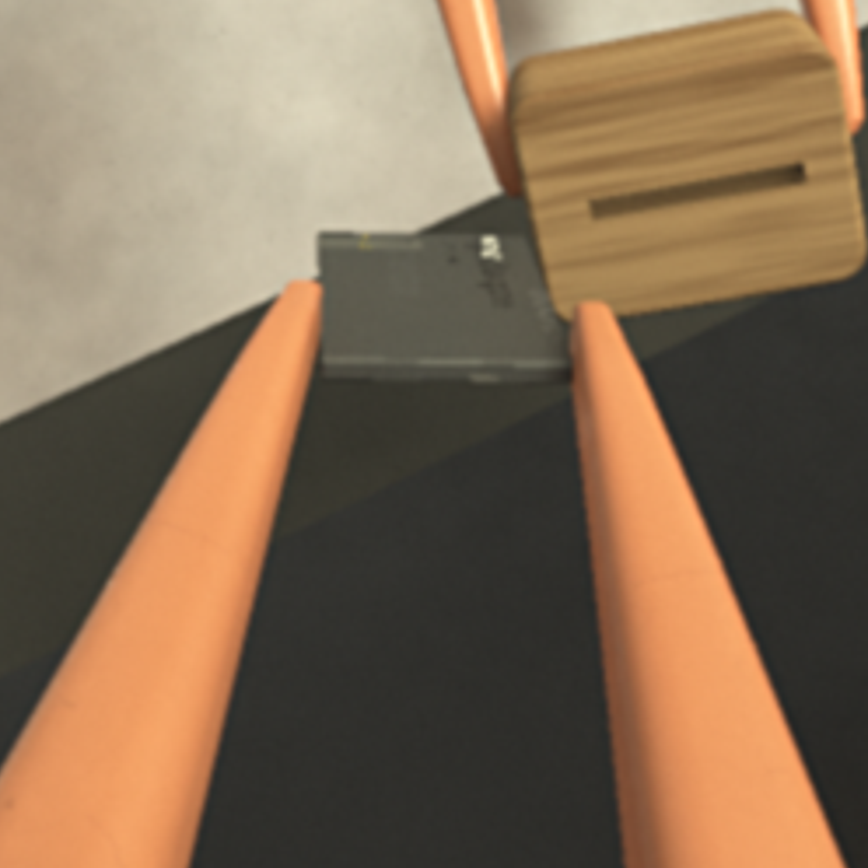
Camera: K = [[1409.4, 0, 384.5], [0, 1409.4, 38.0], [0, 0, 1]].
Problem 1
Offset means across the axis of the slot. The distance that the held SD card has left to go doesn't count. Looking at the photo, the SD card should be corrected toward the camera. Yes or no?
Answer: Yes
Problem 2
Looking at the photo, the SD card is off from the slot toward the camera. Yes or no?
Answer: No
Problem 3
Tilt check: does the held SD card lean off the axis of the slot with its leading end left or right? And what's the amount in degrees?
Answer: left, 8°
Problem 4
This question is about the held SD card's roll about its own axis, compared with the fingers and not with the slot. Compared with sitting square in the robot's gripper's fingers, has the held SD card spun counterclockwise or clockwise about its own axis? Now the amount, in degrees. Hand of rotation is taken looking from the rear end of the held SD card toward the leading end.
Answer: 0°
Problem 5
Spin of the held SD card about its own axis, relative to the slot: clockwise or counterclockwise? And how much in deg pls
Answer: clockwise, 16°
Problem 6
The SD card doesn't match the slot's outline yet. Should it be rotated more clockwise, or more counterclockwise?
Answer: It should be rotated more counterclockwise.
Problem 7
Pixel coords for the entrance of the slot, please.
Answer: (696, 192)
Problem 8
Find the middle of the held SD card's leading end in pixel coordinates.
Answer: (420, 241)
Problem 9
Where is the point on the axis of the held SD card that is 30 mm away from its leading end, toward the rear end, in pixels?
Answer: (446, 362)
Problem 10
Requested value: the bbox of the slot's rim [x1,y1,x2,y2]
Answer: [588, 161, 807, 221]
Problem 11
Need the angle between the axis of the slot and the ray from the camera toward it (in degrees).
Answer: 24°
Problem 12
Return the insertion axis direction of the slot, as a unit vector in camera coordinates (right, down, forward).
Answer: [0.07, -0.28, 0.96]
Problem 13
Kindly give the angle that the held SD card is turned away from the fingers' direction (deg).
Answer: 8°
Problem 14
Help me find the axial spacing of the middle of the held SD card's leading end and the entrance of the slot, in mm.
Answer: 1.7 mm
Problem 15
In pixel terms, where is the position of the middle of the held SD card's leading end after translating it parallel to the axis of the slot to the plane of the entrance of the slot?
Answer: (421, 235)
